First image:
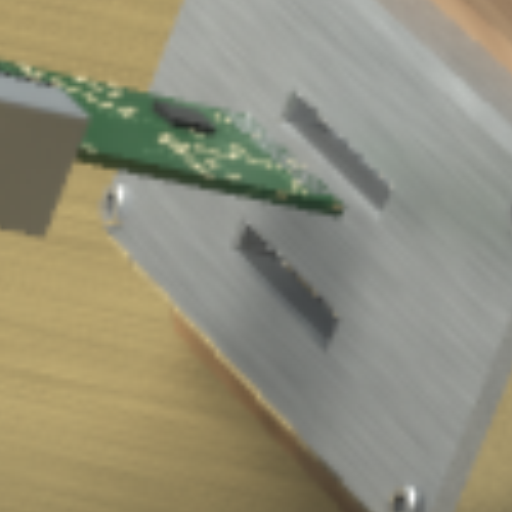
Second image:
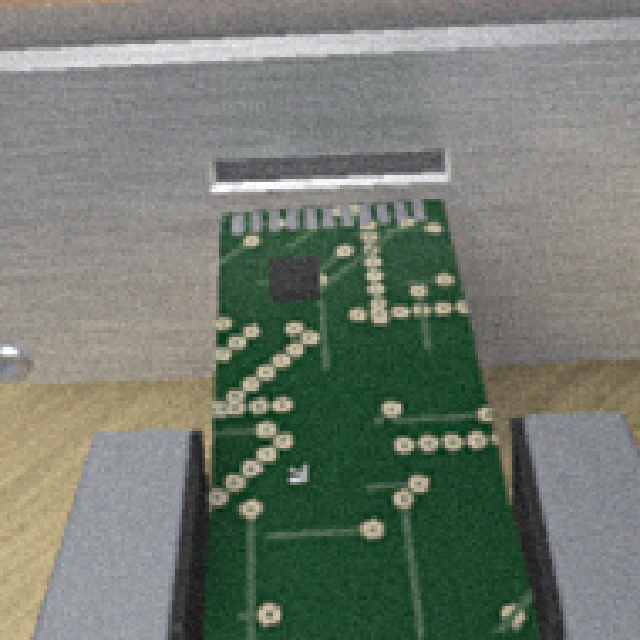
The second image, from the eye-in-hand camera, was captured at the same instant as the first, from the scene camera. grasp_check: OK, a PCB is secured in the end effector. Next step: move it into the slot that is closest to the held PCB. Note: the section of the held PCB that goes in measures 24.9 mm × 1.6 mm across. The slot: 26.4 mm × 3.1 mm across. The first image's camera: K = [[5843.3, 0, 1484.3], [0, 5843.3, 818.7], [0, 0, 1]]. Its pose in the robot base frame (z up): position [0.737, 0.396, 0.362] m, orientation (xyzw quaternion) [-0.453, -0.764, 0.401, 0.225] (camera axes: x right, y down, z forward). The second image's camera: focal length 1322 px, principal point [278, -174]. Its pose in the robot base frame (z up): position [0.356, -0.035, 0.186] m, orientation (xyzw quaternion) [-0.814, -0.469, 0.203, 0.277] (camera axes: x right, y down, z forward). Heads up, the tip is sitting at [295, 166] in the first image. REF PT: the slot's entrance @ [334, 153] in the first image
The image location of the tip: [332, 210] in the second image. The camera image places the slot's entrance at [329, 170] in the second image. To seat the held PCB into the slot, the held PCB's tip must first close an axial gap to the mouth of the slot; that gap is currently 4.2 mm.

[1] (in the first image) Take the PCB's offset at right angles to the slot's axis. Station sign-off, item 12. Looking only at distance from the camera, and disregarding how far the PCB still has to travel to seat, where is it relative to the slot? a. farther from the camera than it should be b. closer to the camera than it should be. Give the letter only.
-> a
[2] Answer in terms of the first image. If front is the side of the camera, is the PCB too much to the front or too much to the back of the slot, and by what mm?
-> Too much to the back, 0.6 mm.
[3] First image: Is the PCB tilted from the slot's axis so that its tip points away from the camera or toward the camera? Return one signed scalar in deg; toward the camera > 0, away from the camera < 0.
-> -2
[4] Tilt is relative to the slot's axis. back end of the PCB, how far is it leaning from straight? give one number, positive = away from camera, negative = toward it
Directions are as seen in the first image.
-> -2°
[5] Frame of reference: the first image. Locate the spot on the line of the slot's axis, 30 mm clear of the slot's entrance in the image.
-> [99, 95]
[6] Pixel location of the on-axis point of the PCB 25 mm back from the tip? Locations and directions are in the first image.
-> [100, 123]
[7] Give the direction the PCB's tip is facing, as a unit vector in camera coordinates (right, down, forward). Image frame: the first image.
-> [0.71, 0.11, 0.69]
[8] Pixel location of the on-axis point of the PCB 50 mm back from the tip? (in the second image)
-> [367, 609]
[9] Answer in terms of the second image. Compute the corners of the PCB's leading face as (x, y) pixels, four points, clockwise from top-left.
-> [220, 212], [442, 197], [443, 209], [221, 224]
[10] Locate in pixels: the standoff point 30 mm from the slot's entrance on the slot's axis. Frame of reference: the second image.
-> [333, 355]
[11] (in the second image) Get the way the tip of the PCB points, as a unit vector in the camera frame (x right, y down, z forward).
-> [-0.02, -0.34, 0.94]
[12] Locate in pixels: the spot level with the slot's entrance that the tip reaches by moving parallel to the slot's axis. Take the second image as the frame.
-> [331, 189]
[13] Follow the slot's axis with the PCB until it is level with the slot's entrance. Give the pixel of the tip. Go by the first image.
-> [327, 174]
